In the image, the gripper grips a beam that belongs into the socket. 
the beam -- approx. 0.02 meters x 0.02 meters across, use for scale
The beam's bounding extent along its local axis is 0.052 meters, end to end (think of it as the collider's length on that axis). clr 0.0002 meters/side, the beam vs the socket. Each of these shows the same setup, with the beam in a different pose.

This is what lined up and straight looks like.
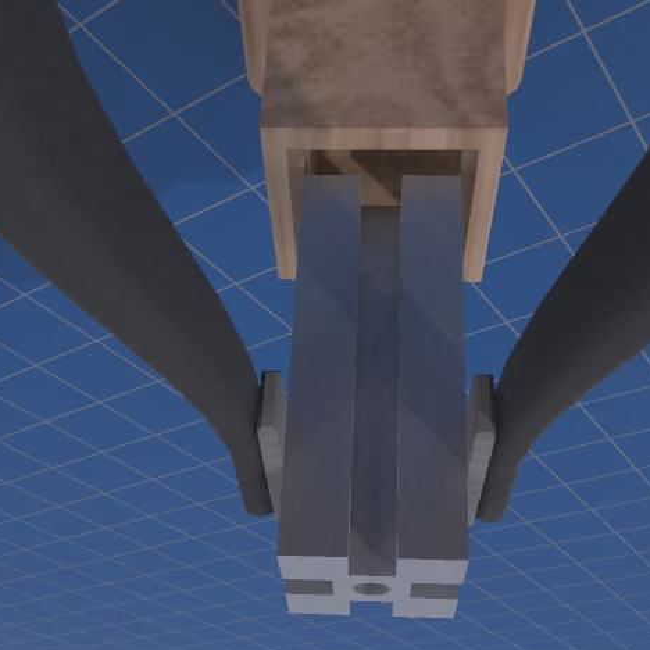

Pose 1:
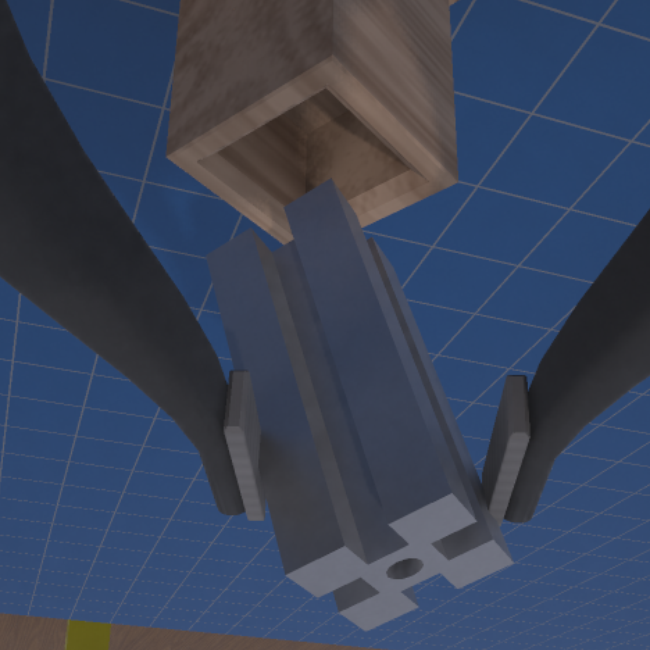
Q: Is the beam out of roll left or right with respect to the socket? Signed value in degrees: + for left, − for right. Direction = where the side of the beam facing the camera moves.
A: -11
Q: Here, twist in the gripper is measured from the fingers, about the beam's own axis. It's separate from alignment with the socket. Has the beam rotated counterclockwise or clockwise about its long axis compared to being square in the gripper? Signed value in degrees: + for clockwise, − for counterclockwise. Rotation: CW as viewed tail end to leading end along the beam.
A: -27
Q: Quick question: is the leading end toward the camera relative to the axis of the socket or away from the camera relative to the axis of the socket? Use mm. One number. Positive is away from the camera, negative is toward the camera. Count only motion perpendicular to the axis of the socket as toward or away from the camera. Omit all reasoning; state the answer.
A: 1.3
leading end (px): x=303, y=261

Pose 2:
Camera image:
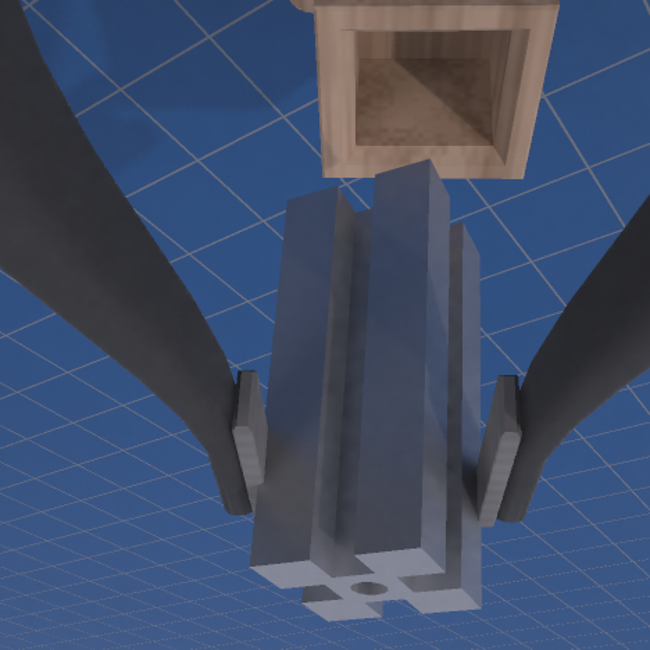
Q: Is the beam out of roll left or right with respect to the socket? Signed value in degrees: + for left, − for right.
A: 24
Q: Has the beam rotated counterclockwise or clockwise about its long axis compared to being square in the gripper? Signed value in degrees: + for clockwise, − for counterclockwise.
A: -24
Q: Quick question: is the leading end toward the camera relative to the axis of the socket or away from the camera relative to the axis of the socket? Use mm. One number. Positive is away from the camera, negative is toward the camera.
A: 5.0
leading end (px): x=386, y=228

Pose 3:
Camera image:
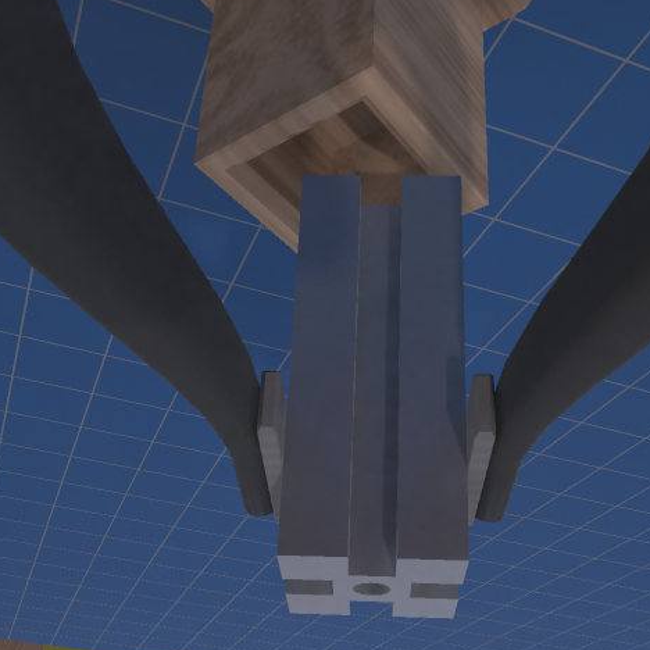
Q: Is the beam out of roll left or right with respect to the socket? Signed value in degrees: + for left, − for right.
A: -34
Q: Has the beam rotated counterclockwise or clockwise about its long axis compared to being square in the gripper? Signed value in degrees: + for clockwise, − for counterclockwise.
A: 0
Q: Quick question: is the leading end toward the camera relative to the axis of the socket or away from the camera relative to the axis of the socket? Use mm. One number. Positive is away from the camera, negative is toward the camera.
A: -3.9
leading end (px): x=380, y=227

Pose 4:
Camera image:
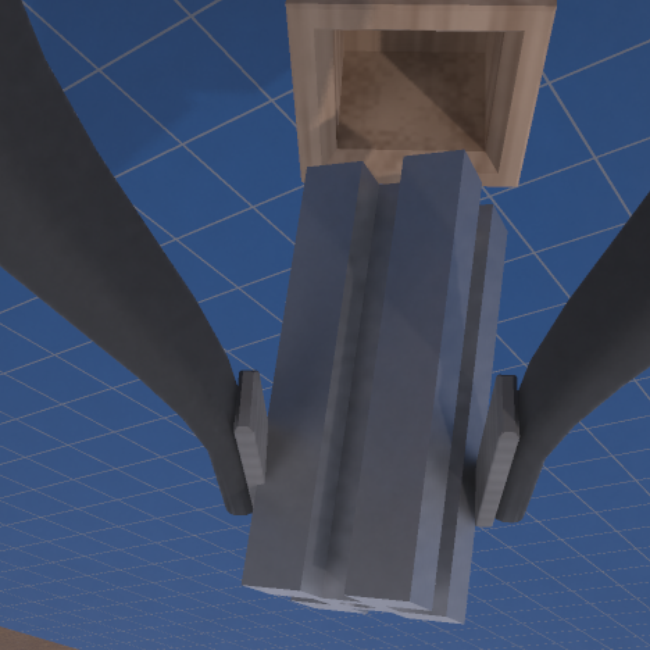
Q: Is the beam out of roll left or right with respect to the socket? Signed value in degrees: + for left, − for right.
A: 21
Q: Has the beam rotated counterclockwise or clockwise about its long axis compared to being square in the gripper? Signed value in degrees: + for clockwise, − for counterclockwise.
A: -22
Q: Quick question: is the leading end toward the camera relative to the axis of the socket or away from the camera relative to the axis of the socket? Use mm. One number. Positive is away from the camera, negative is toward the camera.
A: 4.4
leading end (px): x=410, y=200

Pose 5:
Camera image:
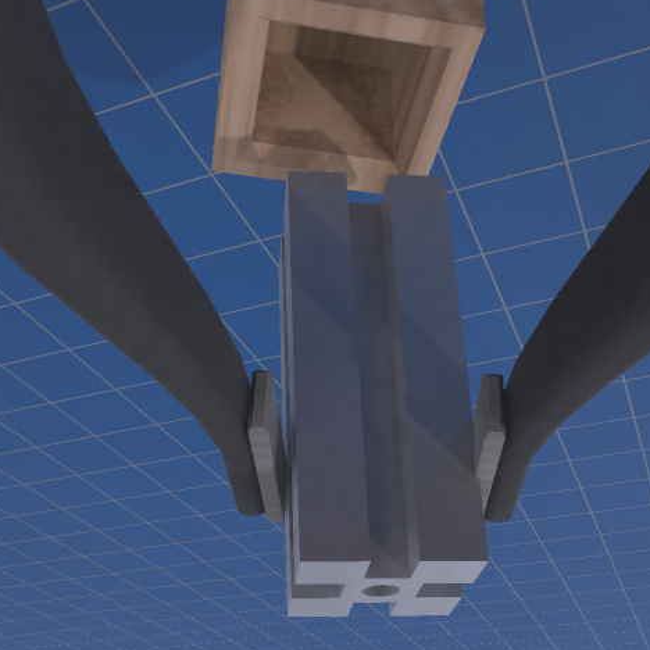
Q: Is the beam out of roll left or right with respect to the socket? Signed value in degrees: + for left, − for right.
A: 4
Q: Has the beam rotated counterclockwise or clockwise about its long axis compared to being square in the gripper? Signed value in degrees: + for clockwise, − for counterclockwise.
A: 8
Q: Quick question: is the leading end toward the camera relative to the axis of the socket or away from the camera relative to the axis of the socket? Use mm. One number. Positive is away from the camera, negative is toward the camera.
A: 9.7
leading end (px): x=356, y=224

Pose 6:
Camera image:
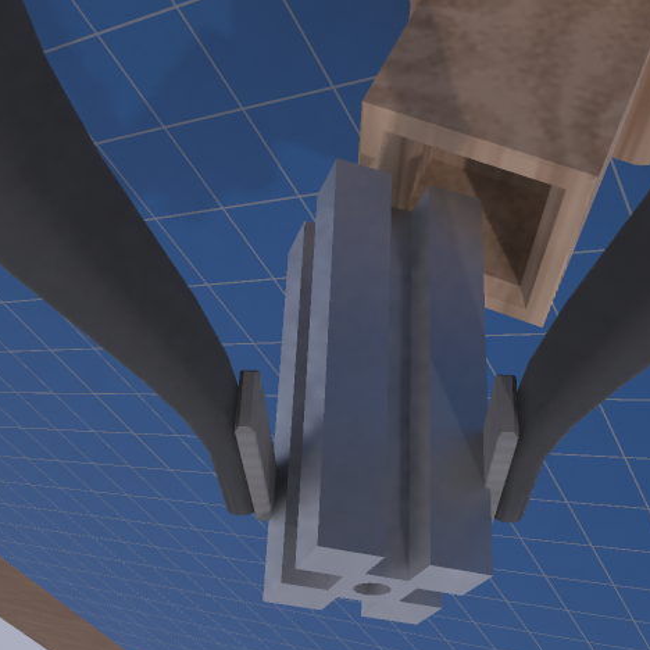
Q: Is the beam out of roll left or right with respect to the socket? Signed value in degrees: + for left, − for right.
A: -19
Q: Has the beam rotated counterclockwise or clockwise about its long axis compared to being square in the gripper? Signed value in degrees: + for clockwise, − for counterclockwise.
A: 21
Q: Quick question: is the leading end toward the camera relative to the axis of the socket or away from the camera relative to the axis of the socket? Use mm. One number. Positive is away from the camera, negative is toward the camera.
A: 2.2
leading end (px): x=380, y=227

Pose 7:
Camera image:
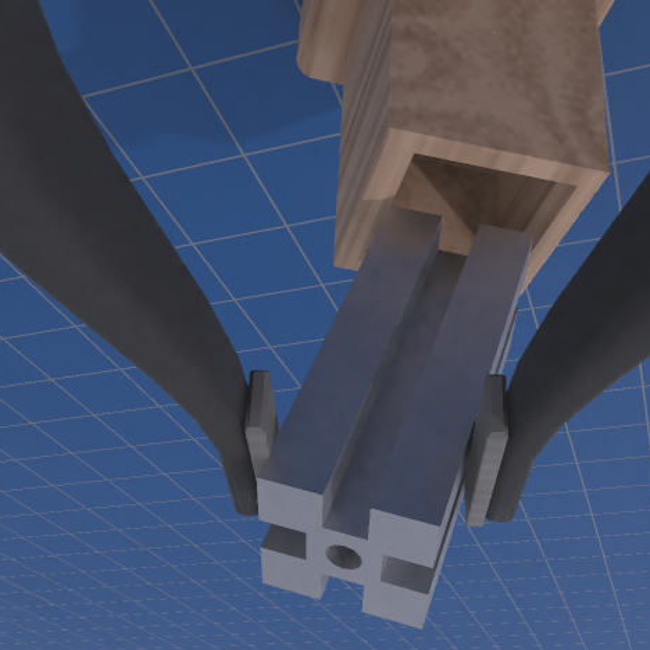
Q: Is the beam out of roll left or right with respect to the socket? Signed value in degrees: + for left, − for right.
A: 15
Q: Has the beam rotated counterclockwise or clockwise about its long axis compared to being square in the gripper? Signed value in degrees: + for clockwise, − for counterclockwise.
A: 2
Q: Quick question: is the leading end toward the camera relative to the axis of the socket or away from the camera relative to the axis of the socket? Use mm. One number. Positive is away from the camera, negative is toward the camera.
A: 2.9
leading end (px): x=452, y=278
